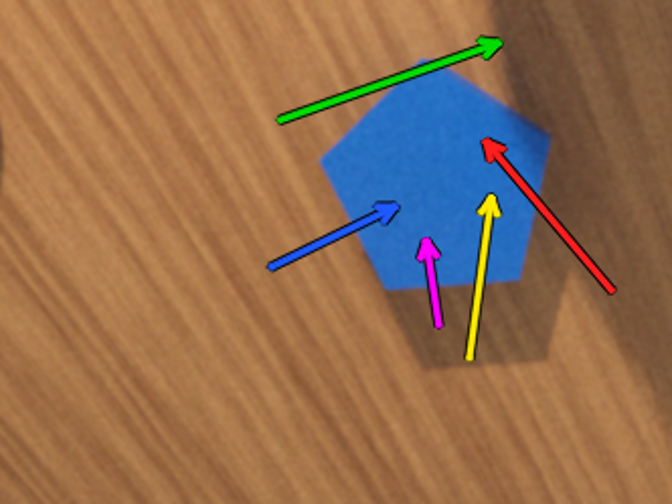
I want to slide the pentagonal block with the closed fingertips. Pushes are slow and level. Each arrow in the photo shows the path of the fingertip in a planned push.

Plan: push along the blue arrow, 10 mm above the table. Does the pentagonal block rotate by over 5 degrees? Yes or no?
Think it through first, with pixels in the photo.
The push goes from [271, 266] to [395, 206].
In the photo, it goes mostly right.
The center of mass is at [445, 184].
The push's line passes through the center of mass.
Pushing right, through the center of mass, slides it with almost no turn.
Answer: No
